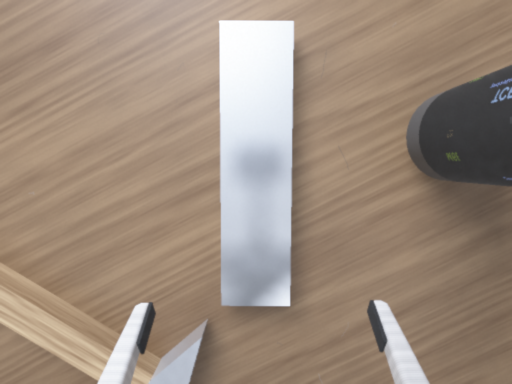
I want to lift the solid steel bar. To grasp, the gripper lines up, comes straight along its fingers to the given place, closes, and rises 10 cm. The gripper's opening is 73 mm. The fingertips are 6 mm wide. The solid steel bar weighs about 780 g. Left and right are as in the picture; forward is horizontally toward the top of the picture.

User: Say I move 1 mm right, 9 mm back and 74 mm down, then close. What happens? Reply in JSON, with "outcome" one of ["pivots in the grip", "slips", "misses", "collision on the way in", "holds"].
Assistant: {"outcome": "pivots in the grip"}

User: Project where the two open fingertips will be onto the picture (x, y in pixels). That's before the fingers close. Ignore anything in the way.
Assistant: (197, 266) and (325, 264)
